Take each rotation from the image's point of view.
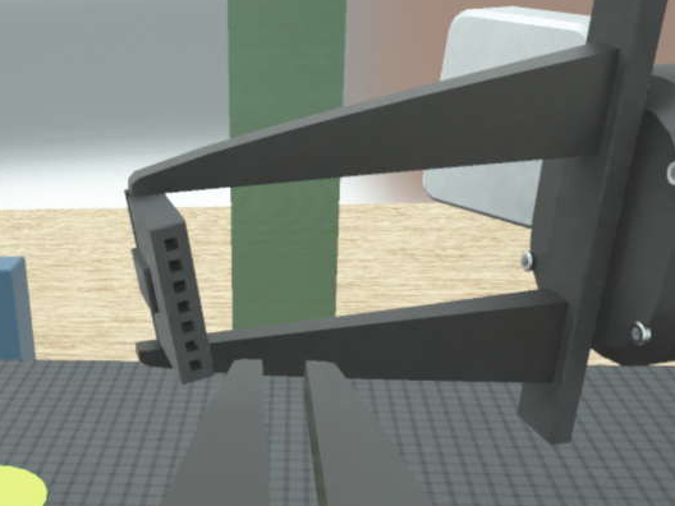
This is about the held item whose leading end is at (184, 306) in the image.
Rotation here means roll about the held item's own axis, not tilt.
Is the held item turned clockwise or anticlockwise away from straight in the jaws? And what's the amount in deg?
anticlockwise, 10°
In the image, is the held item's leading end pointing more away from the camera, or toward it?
toward
